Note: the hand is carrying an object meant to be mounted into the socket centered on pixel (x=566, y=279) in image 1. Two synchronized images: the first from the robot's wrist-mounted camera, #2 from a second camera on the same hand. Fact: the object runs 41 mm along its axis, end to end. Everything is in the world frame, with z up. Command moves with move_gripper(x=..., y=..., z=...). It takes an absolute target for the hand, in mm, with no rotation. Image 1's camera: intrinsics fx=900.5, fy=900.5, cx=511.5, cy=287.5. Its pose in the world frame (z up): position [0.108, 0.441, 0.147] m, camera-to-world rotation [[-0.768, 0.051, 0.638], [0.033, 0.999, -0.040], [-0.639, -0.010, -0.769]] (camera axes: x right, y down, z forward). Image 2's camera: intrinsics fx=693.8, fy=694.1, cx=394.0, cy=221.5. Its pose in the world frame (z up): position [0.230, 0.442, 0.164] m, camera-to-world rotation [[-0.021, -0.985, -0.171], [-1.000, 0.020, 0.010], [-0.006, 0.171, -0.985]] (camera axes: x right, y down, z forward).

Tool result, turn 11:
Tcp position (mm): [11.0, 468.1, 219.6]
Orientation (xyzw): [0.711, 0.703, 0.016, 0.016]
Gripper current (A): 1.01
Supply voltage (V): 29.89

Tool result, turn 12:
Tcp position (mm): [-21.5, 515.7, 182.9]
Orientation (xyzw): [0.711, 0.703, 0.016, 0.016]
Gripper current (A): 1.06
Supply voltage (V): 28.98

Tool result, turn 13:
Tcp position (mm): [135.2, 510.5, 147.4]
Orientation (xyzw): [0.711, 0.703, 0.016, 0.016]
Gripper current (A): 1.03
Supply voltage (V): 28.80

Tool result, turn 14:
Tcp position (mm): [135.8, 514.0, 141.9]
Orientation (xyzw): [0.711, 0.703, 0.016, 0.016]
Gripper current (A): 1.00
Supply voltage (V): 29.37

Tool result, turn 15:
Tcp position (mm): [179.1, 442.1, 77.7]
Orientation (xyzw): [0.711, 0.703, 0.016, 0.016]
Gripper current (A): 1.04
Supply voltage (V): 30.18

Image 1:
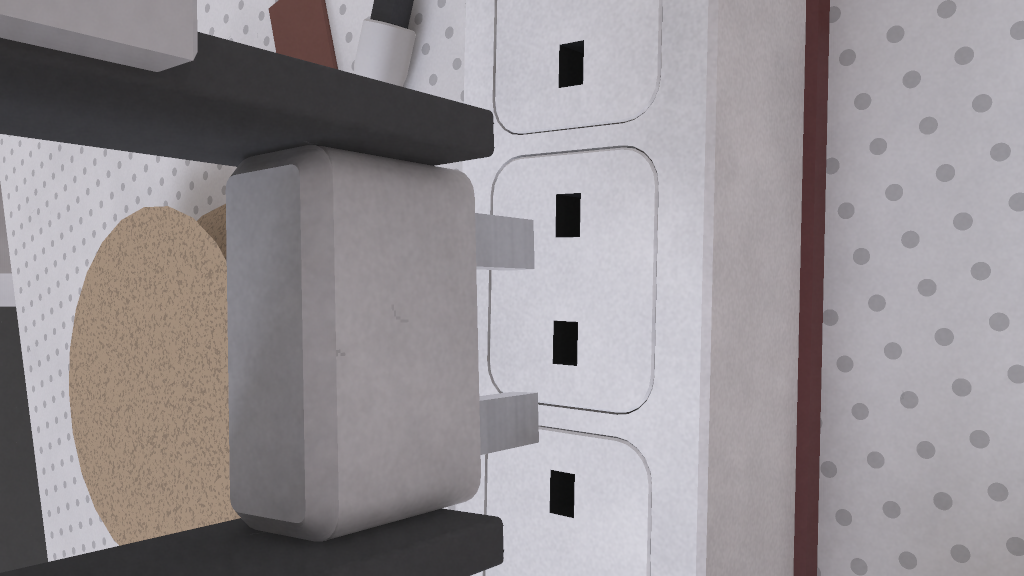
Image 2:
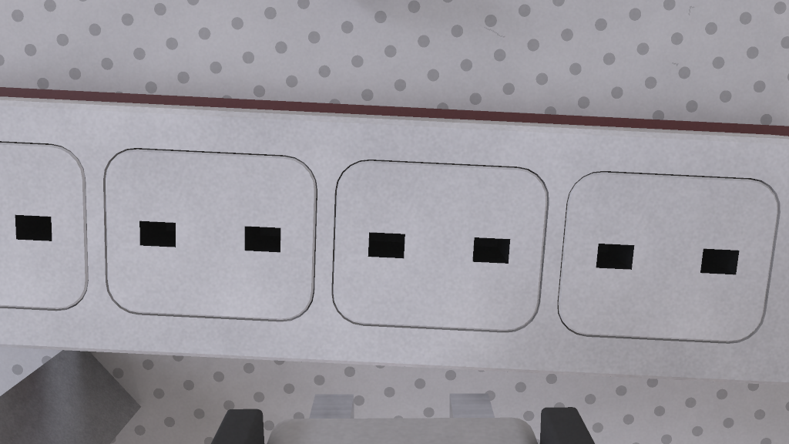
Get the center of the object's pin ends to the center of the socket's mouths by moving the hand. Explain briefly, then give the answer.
Now at [179.1, 442.1, 77.7]
Move by [18.7, -8.3, -34.8]
x: 179.1 + 18.7 = 197.8
y: 442.1 - 8.3 = 433.8
z: 77.7 - 34.8 = 42.9
Answer: move_gripper(x=197.8, y=433.8, z=42.9)
